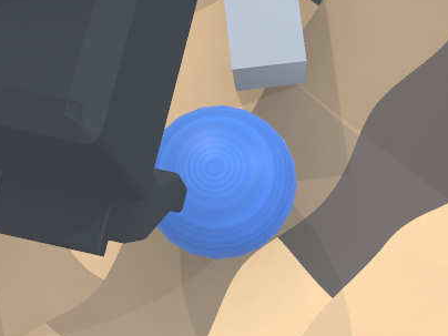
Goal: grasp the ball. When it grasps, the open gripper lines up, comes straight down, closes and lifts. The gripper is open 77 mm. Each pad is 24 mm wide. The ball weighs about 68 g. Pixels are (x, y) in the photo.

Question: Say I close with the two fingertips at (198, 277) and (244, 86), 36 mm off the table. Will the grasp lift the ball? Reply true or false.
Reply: true
